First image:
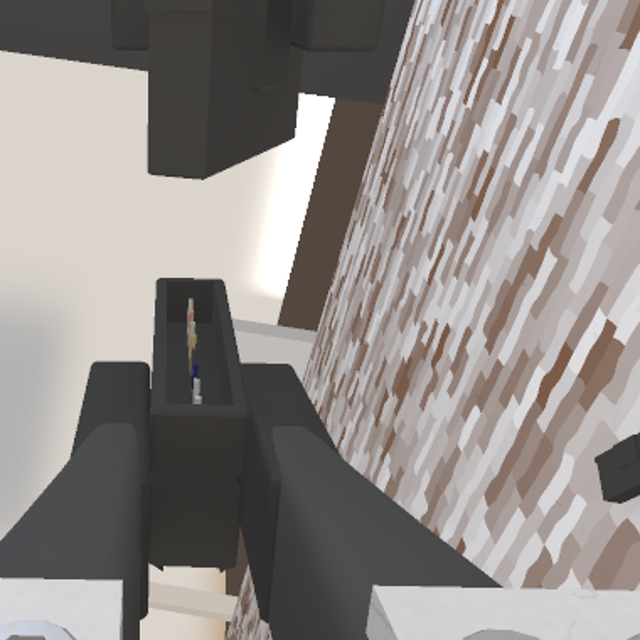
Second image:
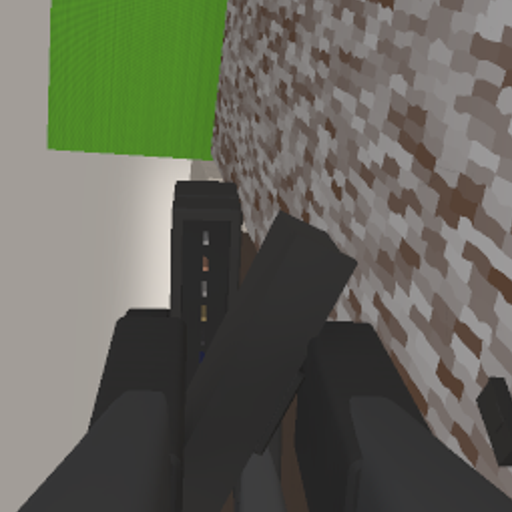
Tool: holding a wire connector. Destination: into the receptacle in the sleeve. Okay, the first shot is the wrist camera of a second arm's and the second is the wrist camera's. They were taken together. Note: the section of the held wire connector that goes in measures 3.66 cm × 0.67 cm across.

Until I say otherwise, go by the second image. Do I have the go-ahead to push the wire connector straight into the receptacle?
No. Swing the wire connector's rear end 2 deg further from the camera, pivoting on its leading end. Twist it 24 deg anticlockwise, as seen from its rear end. Move the wire connector 0.5 cm to the left and 0.7 cm further from the camera. Then slide it straight in.

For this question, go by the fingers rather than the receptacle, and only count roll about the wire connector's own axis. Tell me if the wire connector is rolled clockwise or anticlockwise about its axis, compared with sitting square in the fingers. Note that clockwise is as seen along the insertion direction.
clockwise
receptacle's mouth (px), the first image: (194, 331)
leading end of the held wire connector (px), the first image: (232, 154)
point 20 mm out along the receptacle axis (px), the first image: (201, 181)
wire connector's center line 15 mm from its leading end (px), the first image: (240, 25)
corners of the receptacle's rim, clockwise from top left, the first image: (166, 280), (214, 281), (234, 405), (166, 403)
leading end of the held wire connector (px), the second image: (238, 344)
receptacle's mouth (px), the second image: (203, 334)
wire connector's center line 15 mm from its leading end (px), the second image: (244, 389)
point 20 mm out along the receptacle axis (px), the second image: (204, 388)
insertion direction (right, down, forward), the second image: [0.02, -0.34, 0.94]
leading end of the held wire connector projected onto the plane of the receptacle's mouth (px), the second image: (231, 291)
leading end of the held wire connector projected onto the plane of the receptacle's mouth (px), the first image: (222, 310)
